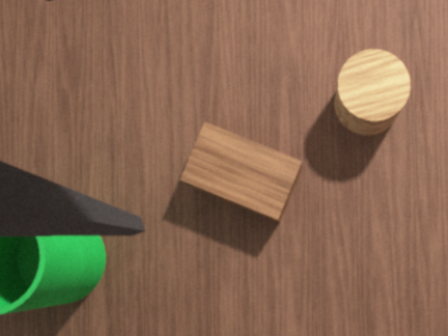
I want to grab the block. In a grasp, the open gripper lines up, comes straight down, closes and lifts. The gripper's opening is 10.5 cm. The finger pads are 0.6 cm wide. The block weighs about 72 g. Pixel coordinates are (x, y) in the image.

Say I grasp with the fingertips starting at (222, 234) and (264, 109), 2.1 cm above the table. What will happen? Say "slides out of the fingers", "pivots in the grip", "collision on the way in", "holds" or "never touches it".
holds
